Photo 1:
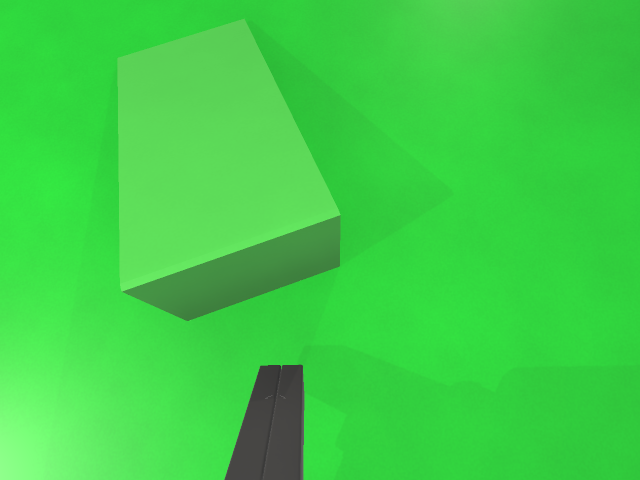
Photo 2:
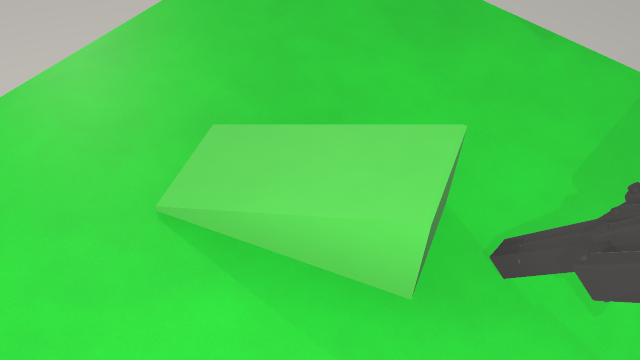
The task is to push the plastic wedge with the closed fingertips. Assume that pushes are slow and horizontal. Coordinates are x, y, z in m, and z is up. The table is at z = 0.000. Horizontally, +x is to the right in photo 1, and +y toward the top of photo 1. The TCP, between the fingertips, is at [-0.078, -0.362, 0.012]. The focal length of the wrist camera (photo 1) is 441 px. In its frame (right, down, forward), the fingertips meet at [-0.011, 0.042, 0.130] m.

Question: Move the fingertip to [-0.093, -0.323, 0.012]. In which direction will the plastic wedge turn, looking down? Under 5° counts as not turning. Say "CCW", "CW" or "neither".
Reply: neither
